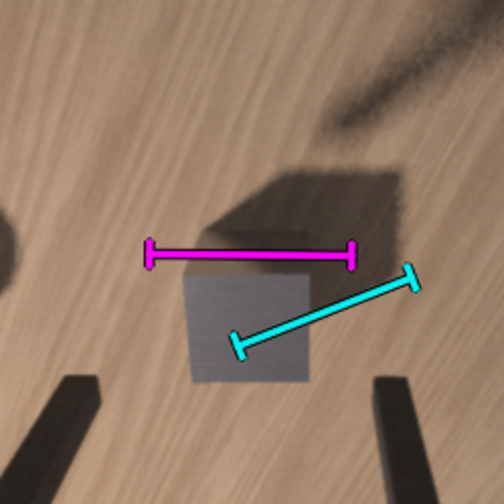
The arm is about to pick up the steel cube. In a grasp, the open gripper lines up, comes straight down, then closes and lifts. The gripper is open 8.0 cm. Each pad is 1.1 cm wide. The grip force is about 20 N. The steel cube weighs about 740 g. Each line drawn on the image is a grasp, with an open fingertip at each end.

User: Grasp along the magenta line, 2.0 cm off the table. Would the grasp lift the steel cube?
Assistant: Yes
